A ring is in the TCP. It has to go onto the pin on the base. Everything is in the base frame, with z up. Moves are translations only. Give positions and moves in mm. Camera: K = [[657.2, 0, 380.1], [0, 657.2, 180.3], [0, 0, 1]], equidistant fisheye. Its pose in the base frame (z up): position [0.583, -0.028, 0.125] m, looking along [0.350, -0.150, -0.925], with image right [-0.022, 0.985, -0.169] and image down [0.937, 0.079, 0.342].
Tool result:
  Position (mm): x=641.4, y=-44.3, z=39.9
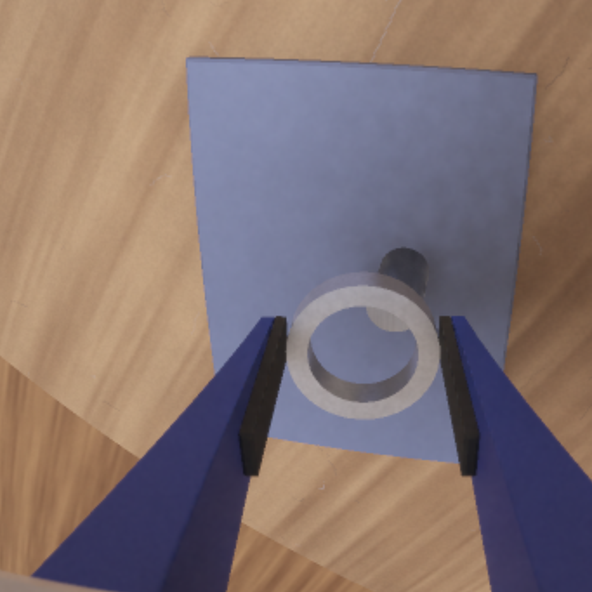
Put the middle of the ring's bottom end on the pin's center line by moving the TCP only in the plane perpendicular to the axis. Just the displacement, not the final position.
x=1.3, y=3.1, z=0.0
